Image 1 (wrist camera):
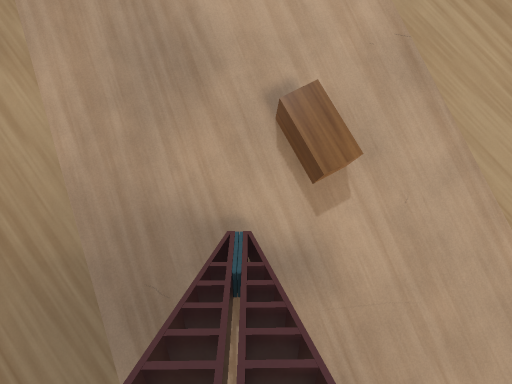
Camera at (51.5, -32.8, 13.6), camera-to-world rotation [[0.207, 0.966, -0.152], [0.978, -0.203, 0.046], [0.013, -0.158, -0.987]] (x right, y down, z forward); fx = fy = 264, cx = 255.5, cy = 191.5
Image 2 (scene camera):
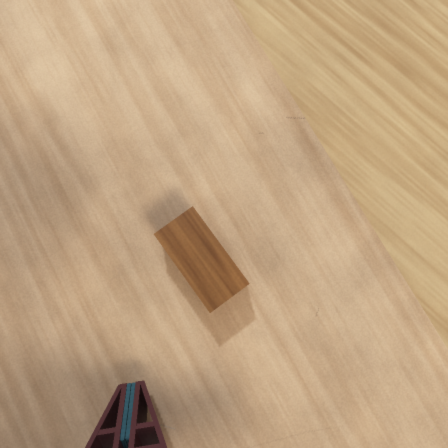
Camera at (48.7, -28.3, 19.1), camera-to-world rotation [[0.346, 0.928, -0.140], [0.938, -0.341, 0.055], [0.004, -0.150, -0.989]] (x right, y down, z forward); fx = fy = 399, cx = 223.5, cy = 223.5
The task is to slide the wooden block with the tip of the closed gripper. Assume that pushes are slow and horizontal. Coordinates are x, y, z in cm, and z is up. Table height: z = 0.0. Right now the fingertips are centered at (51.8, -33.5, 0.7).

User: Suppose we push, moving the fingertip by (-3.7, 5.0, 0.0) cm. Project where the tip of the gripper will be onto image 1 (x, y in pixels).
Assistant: (322, 149)

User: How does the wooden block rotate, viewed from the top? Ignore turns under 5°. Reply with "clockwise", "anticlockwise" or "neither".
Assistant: anticlockwise
